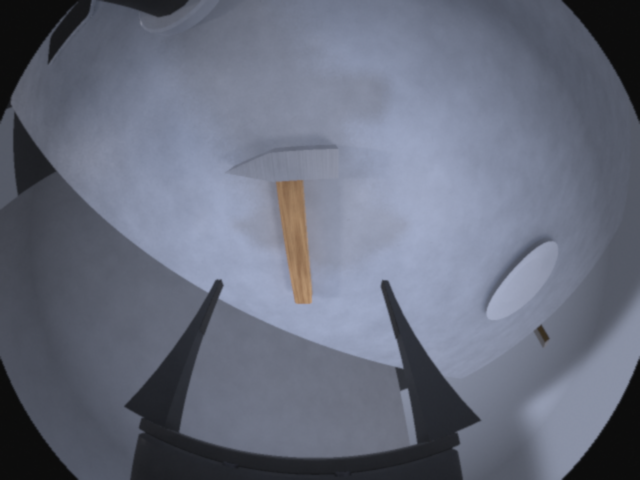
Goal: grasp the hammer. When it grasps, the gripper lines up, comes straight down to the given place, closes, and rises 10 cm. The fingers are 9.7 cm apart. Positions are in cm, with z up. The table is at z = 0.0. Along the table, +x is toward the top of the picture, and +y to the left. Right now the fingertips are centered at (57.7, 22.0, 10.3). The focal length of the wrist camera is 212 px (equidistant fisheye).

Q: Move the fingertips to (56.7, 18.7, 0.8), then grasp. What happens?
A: A finger hits the hammer on the way in.

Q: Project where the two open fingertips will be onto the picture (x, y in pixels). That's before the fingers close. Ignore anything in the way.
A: (290, 220) and (387, 220)
